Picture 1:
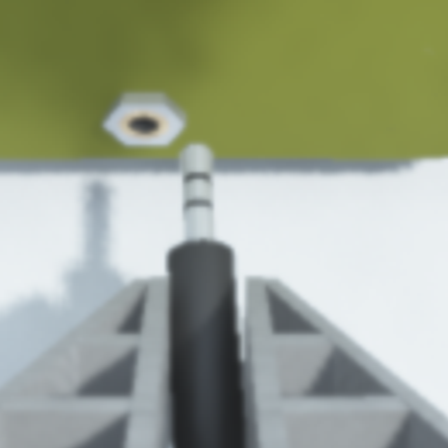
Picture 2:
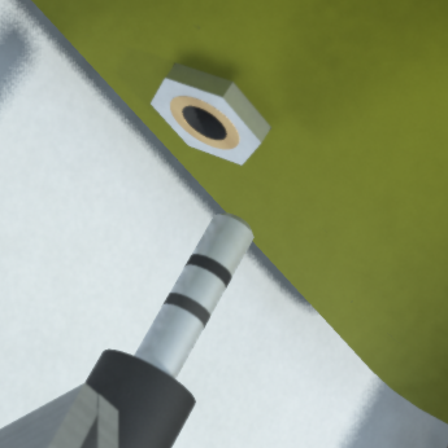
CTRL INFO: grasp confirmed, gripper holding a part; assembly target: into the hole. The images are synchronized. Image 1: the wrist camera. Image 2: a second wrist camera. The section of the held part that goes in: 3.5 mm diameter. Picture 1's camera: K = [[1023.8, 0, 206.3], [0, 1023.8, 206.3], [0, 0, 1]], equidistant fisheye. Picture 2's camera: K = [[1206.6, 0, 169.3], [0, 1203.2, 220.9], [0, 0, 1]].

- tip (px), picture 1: x=195, y=149
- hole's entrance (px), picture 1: x=144, y=124
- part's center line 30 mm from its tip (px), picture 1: x=206, y=391
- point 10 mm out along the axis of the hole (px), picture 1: x=141, y=196
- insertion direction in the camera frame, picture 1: [0.00, -0.87, 0.49]
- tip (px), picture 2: x=236, y=222
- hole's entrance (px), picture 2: x=204, y=122
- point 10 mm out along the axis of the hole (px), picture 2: x=136, y=224
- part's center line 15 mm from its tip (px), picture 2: x=142, y=390
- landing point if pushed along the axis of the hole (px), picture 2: x=265, y=176
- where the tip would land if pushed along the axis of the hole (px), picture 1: x=196, y=117
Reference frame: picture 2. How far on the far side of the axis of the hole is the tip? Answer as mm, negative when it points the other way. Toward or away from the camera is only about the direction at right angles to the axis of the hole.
+2.1
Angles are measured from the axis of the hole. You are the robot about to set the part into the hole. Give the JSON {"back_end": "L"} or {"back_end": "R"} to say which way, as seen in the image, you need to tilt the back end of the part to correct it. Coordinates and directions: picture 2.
{"back_end": "L"}
